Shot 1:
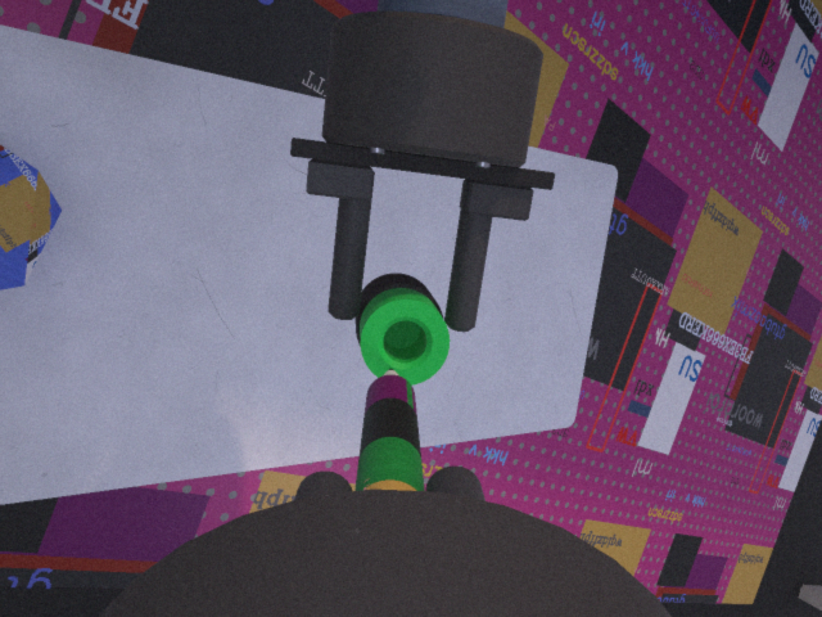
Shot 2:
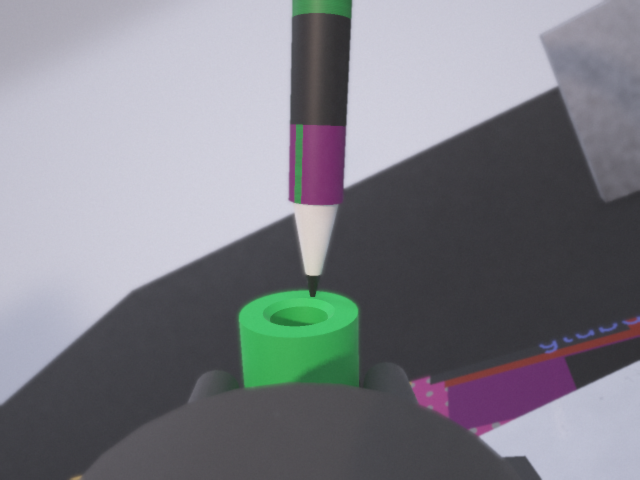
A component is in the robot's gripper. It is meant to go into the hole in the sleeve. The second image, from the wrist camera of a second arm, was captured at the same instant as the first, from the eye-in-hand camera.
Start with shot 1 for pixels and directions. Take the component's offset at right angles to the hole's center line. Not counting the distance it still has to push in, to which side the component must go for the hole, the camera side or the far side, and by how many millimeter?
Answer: To the camera side, 7.9 mm.

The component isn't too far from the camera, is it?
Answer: Yes, it is.

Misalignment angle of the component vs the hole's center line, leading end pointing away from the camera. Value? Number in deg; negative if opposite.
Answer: 1

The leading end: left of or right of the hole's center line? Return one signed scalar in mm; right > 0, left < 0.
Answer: -7.1

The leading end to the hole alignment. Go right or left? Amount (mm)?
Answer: 7.1 mm right

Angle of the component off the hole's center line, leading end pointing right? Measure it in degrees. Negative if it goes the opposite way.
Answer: 4
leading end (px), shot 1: (391, 370)
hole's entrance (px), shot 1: (405, 343)
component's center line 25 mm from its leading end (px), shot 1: (390, 395)
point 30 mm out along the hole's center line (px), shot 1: (414, 370)
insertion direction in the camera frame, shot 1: [-0.10, -0.21, 0.97]
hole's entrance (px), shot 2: (298, 311)
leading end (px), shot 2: (312, 296)
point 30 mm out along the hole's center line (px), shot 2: (293, 197)
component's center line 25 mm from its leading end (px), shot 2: (315, 208)
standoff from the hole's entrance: 0.2 mm
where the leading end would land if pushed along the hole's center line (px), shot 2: (312, 296)
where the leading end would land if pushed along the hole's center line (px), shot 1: (391, 369)

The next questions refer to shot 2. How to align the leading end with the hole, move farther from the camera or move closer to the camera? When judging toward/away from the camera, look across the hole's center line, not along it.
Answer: closer

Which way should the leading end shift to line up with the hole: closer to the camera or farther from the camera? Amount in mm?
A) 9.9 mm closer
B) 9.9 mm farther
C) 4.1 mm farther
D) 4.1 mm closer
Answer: A
